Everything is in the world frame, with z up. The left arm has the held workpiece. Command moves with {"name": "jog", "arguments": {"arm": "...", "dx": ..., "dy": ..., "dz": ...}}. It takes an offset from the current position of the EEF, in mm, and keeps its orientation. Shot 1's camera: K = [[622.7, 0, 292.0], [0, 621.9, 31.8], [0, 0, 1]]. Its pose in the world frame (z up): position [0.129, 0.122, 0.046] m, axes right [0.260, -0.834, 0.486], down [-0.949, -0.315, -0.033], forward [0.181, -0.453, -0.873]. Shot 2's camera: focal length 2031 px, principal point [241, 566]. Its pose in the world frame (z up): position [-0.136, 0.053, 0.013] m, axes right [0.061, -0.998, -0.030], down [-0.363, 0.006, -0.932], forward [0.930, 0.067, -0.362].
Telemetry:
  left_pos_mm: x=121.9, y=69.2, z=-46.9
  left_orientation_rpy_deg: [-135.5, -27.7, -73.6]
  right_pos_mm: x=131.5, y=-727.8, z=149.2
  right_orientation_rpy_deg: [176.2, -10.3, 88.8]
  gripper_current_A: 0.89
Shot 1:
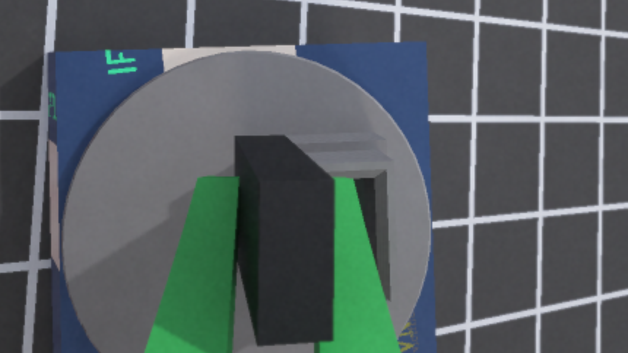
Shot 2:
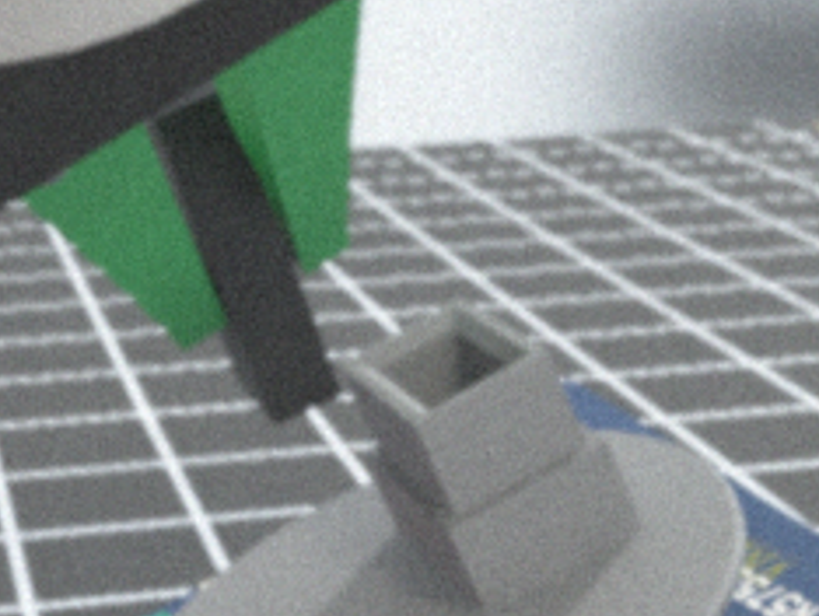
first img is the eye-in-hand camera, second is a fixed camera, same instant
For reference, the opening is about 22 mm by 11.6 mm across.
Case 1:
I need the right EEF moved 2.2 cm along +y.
{"name": "jog", "arguments": {"arm": "right", "dx": 0.0, "dy": 22.0, "dz": 0.0}}
